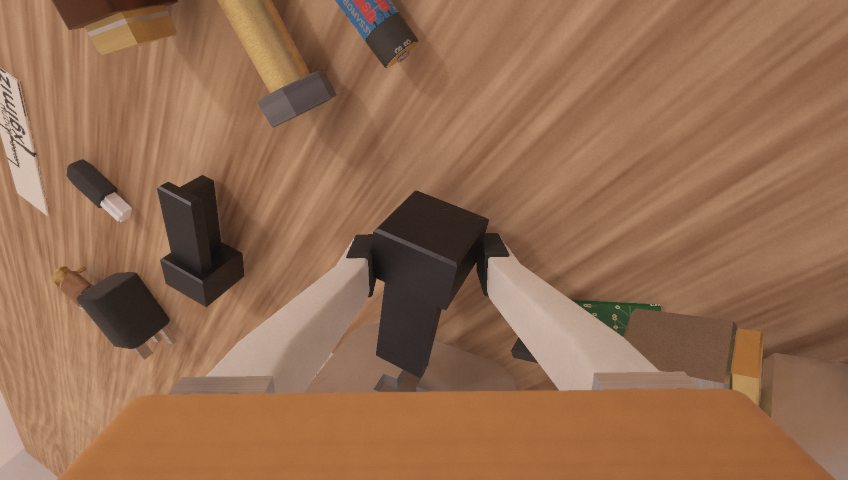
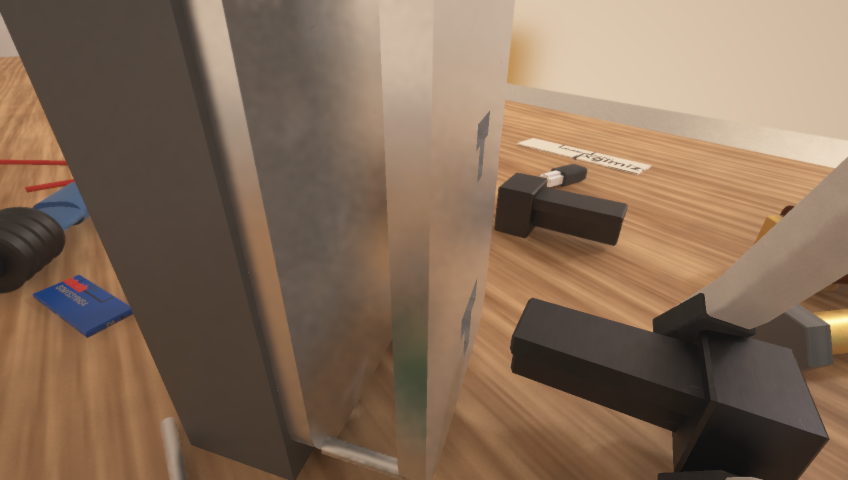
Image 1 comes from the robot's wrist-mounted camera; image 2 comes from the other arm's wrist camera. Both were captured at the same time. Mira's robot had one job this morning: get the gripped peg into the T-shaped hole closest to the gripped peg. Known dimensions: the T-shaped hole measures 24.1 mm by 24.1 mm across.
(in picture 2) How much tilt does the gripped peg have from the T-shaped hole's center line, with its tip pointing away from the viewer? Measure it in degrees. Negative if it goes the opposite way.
7
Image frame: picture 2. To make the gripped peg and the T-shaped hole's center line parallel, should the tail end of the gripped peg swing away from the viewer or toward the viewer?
away
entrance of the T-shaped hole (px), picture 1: (409, 378)
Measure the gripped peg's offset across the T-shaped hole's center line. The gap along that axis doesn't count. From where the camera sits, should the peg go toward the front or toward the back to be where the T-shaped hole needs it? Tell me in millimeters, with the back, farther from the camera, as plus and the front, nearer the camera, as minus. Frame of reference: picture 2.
-2 mm
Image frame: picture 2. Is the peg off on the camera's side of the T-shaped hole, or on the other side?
the other side
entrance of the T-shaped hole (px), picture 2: (467, 325)
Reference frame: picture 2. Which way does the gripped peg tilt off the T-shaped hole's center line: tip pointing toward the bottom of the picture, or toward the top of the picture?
up
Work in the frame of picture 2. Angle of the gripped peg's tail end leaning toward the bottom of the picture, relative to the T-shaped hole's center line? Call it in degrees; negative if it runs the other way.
6
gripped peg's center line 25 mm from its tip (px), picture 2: (596, 367)
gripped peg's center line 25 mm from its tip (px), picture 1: (416, 313)
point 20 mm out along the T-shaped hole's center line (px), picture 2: (528, 338)
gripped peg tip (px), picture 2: (516, 340)
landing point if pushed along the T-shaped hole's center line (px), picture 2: (467, 329)
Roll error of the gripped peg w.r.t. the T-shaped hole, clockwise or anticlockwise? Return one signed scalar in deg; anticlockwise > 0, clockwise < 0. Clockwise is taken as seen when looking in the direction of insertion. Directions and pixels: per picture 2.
-1
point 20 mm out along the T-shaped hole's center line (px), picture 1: (408, 349)
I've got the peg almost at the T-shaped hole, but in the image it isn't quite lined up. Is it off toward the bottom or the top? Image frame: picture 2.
bottom
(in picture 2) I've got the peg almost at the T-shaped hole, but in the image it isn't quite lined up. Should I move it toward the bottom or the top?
top
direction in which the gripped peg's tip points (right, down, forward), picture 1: [-0.14, 0.76, 0.63]
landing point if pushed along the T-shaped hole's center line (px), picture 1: (410, 373)
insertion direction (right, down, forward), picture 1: [0.01, 0.81, 0.58]
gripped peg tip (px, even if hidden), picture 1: (409, 350)
